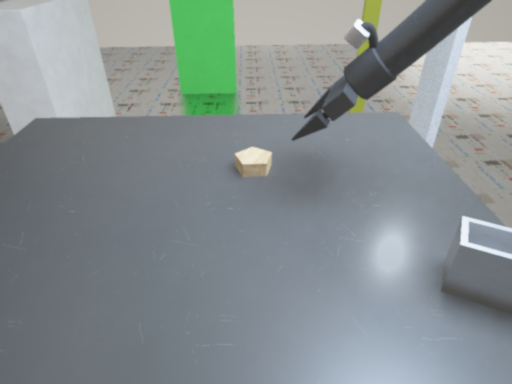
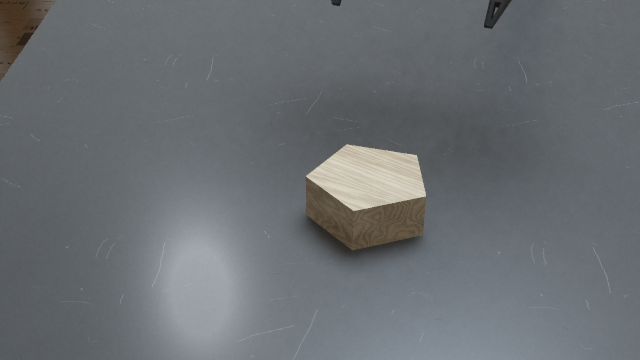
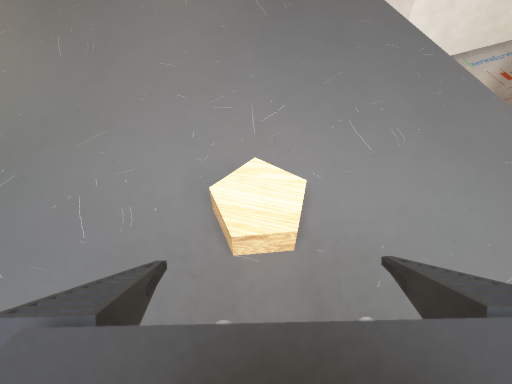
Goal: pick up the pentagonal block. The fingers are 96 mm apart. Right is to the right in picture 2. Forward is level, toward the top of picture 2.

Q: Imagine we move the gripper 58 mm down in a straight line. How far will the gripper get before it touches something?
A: All the way
